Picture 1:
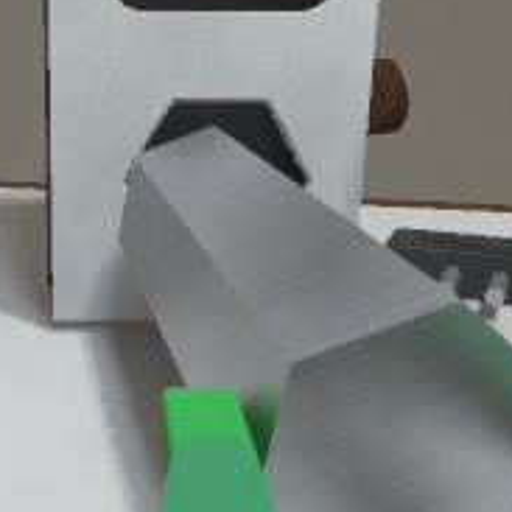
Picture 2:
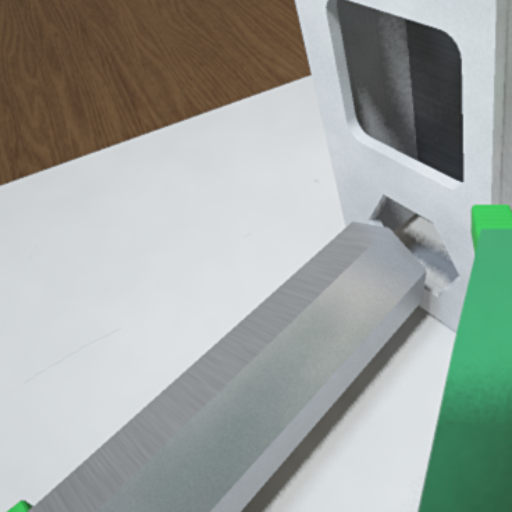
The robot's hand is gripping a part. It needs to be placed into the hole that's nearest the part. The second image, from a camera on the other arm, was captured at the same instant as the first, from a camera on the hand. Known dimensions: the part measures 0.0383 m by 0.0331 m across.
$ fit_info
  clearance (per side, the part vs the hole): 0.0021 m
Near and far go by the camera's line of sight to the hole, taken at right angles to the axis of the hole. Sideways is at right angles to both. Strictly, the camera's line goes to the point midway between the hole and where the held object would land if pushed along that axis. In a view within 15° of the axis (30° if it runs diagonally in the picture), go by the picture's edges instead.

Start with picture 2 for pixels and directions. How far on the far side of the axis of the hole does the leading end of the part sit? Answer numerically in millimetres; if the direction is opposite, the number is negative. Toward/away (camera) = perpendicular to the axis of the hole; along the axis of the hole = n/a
6.6

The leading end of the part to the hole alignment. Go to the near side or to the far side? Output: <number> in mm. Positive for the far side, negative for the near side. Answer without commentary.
-6.6

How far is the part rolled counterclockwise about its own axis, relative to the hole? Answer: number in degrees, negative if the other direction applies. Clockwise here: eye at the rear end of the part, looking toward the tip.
20

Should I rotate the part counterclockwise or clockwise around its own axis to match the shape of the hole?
clockwise

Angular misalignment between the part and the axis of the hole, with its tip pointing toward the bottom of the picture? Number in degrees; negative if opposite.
-5

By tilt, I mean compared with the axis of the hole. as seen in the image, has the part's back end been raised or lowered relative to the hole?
it's been lowered.

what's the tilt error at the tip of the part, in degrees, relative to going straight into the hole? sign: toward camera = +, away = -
-3°

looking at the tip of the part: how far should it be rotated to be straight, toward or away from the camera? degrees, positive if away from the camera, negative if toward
-3°

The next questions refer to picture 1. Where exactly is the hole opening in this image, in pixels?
[217, 183]

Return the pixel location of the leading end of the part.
[196, 209]

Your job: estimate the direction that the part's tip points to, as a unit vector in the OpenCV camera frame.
[-0.09, -0.34, 0.94]

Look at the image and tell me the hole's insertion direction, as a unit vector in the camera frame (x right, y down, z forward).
[0.00, -0.33, 0.94]

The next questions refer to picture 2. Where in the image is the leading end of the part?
[387, 261]

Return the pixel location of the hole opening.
[411, 247]

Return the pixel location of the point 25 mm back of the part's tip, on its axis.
[340, 309]

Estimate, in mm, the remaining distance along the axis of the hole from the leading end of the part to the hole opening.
7.5 mm

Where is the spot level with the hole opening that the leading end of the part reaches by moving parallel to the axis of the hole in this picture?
[401, 248]

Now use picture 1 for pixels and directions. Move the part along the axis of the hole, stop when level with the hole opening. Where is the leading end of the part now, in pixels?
[193, 202]

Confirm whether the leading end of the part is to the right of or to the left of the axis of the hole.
left
